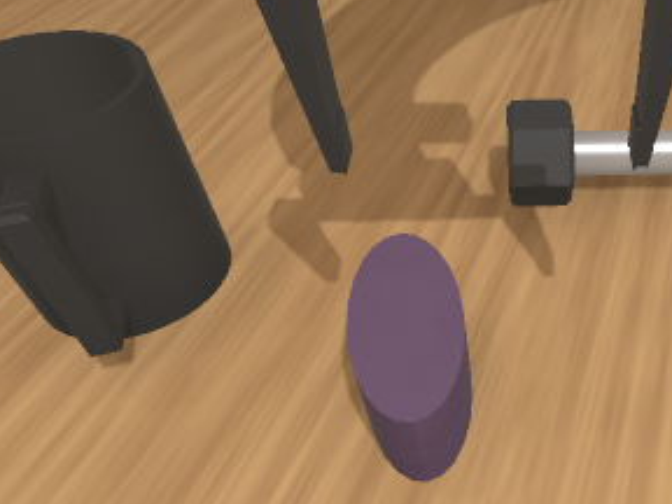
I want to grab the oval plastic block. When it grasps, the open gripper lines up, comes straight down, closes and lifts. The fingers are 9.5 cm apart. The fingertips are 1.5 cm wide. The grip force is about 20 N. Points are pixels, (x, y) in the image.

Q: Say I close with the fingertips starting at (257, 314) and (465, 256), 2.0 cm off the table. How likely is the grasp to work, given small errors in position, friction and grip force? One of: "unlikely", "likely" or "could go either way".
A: could go either way
